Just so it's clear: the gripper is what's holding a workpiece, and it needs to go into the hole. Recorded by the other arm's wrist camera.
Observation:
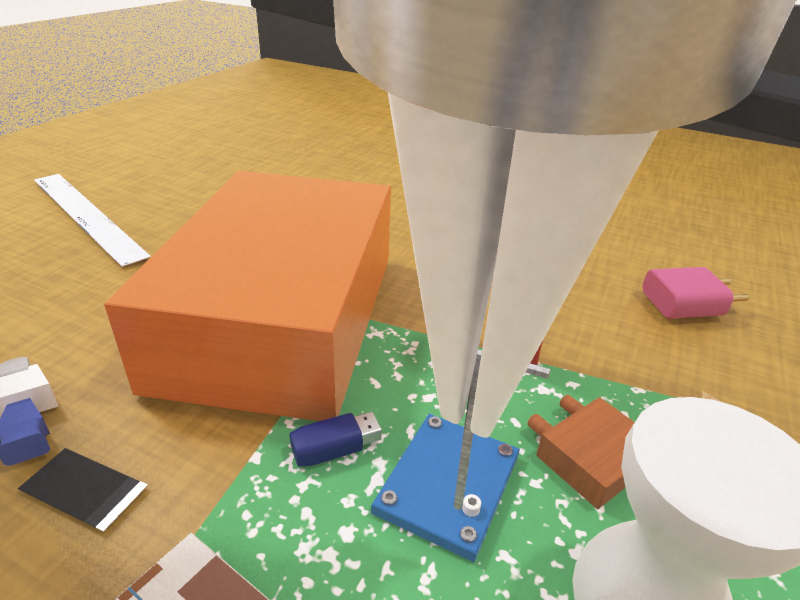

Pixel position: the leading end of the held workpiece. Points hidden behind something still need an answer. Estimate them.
(457, 506)
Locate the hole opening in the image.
(472, 501)
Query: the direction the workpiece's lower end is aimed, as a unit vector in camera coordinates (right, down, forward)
[-0.07, 0.91, 0.41]
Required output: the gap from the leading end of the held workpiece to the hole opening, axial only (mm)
22
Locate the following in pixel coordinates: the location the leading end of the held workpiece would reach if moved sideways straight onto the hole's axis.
(479, 466)
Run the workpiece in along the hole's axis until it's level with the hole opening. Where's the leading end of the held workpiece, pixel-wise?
(452, 541)
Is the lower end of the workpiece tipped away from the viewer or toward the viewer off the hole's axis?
toward
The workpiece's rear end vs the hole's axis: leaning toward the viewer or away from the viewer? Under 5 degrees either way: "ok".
away
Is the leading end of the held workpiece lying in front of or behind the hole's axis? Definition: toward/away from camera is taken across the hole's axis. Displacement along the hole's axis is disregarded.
in front
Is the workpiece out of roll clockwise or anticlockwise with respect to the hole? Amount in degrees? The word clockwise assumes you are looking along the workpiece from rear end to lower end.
Unclear from this view: probably between 27.0 degrees clockwise and 6.0 degrees anticlockwise. I'd look again from closer, or from another side.
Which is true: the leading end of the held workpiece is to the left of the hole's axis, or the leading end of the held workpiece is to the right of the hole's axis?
left
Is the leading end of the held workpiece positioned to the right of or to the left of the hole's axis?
left
